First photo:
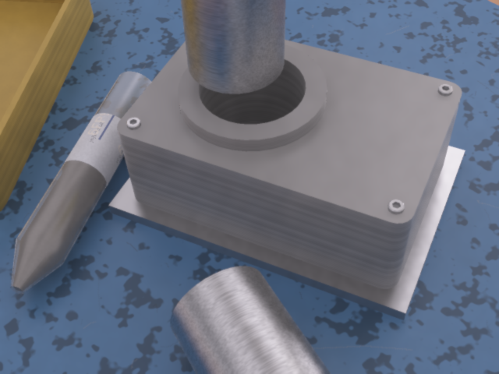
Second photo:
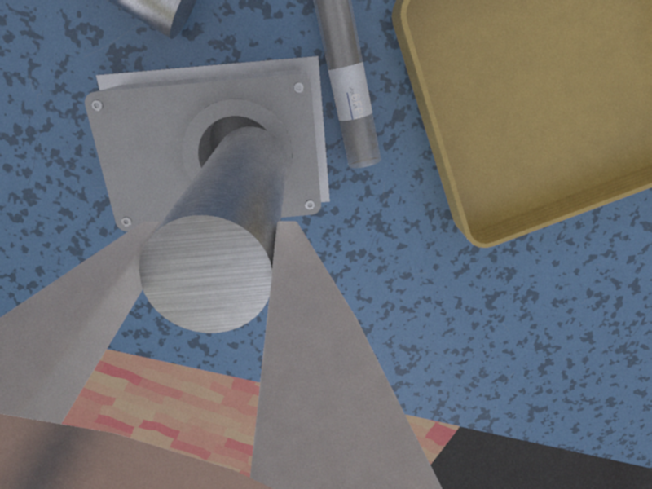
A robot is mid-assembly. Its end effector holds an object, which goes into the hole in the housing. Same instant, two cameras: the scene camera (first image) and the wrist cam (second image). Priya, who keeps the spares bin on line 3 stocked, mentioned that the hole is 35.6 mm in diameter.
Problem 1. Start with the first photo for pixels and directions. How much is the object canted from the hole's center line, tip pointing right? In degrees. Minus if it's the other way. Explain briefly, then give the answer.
Tip at [235, 61]
20 mm back along its center line: [233, 10]
If it were straight, that would be at [232, 10]
The difference has a component of 1.4 px right
At about 3.25 px/mm, that's 1.4 / 3.25 = 0.4 mm
Its tail end leans asin(0.4 / 20) = 1° that way, so its tip points left
So: -1
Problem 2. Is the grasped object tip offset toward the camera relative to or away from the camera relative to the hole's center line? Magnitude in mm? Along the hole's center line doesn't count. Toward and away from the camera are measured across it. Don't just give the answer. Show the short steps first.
The first photo: tip at [235, 61], hole at [252, 86]
The second photo: tip at [251, 162], hole at [237, 155]
Let g be the gap along the axis, d the offset away from the first photo's camera, and s the offset to the right in the first photo
s ≈ -4.8 mm
In the first photo it looks 8.4 mm out along the axis: 0.75 g + 0.66 d + 0.01 s = 8.4
In the second photo it looks 6.7 mm across the axis (right is positive): 0.88 d - 0.48 s = 6.7
Solving: g = 6.9 mm, d = 5.0 mm
So: Away, 5.0 mm
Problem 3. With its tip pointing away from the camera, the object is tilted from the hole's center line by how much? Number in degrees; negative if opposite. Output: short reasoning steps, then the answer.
Tip at [235, 61]
20 mm back along its center line: [233, 10]
If it were straight, that would be at [232, 10]
The difference has a component of 0.2 px away from the camera
At about 1.93 px/mm, that's 0.2 / 1.93 = 0.1 mm
Its tail end leans asin(0.1 / 20) = 0° that way
So: 0
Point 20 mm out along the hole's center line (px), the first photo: [249, 37]
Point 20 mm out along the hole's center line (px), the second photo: [232, 166]
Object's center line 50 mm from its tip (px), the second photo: [237, 198]
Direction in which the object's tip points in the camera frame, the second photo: [-0.04, -0.40, 0.92]
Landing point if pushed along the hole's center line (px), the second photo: [252, 159]
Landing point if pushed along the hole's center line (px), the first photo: [237, 77]
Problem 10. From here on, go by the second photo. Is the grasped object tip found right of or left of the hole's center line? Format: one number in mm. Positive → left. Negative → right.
-6.8
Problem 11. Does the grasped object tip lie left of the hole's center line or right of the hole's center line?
Right
